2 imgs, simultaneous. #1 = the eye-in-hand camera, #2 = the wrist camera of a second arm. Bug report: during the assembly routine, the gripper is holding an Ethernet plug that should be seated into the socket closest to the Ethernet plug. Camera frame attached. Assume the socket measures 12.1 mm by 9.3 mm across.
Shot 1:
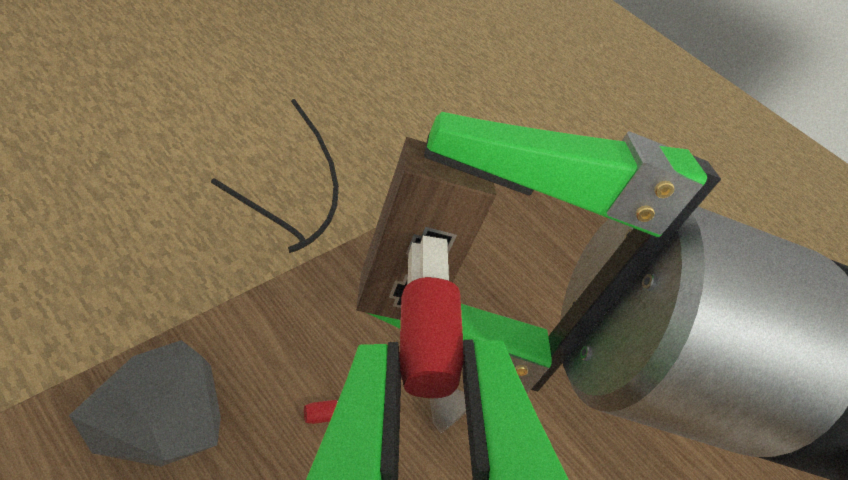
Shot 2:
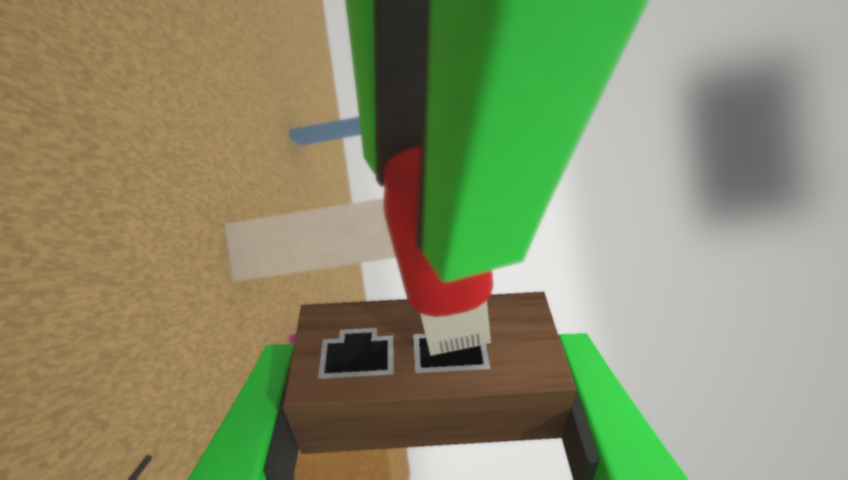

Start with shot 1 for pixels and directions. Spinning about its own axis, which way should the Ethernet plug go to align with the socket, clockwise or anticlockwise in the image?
It should go clockwise.
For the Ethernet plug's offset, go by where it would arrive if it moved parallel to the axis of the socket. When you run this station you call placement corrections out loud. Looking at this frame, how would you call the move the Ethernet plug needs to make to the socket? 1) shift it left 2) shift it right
2
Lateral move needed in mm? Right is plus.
0.9 mm
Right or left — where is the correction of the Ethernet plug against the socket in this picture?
Right
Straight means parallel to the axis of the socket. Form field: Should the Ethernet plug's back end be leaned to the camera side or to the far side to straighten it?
The back end should be leaned 8° to the camera side.
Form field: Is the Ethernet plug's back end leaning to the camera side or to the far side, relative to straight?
The back end leans 8° to the far side.
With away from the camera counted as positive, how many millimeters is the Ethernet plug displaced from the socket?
-1.9 mm
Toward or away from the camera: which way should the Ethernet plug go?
Away from the camera
